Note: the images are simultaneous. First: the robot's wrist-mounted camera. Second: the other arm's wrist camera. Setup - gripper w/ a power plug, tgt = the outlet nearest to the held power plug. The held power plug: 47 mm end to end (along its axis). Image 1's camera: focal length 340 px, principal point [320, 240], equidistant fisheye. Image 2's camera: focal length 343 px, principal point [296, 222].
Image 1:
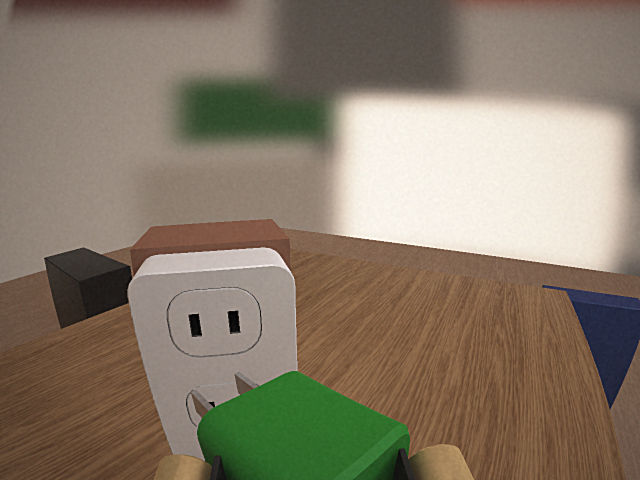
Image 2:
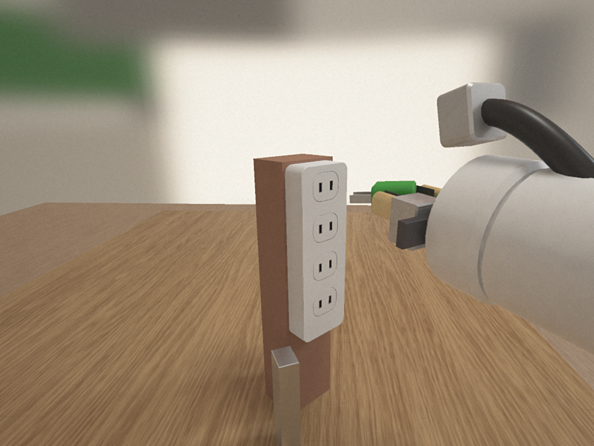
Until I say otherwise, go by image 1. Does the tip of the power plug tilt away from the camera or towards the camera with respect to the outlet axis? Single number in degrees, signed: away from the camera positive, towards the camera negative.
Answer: 8
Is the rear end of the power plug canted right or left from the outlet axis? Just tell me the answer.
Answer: Right
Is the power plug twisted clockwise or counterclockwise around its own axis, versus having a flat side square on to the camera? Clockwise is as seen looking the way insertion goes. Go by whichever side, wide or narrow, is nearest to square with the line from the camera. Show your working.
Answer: Across its tip, its midline runs from [192, 401] to [240, 380]
Square to the camera, that would run from [198, 410] to [235, 371]
So it's rolled about 29° clockwise
Final answer: Clockwise
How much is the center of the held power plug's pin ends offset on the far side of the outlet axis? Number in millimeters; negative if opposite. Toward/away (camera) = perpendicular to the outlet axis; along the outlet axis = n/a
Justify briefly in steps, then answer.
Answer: Image 1: tip at [217, 390], outlet at [214, 324]
Image 2: tip at [351, 197], outlet at [326, 186]
Let g be the gap along the axis, d the offset away from image 1's camera, and s the offset to the right in image 1
s ≈ 0.0 mm
In image 1 it looks 17.3 mm out along the axis: 0.46 g + 0.89 d = 17.3
In image 2 it looks 21.1 mm out along the axis: 0.72 g + 0.11 d + 0.68 s = 21.1
Solving: g = 28.6 mm, d = 4.7 mm
Final answer: 4.7
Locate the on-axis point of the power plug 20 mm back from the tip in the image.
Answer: [263, 430]
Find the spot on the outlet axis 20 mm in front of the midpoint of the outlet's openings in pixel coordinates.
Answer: [215, 357]
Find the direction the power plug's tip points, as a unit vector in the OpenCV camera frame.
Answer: [-0.70, -0.10, 0.71]
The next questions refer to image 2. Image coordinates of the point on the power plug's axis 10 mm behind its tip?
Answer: [364, 197]
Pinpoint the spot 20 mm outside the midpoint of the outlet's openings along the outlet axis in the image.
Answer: [343, 189]
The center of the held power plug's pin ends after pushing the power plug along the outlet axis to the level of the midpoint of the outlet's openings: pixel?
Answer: [325, 192]
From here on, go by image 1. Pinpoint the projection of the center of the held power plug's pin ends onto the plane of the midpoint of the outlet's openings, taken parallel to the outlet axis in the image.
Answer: [214, 336]
